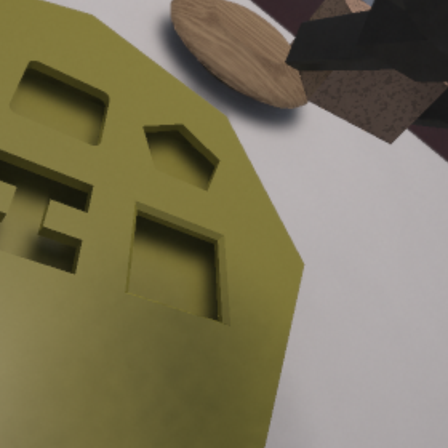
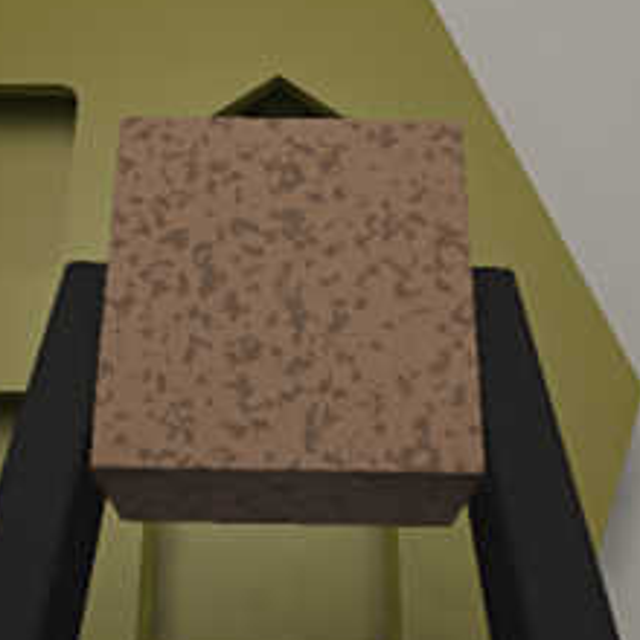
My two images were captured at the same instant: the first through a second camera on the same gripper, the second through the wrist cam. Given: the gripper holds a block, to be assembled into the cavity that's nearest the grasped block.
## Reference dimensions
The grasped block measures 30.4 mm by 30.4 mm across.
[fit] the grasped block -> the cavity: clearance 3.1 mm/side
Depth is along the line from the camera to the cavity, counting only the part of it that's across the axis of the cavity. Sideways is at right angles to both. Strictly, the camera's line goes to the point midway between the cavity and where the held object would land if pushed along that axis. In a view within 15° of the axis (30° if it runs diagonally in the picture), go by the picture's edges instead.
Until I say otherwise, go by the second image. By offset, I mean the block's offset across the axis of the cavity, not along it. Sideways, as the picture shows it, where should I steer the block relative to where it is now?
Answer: Further left
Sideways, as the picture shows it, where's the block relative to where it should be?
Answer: Too far right
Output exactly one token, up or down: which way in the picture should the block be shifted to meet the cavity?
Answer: up
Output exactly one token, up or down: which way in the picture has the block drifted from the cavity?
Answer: down
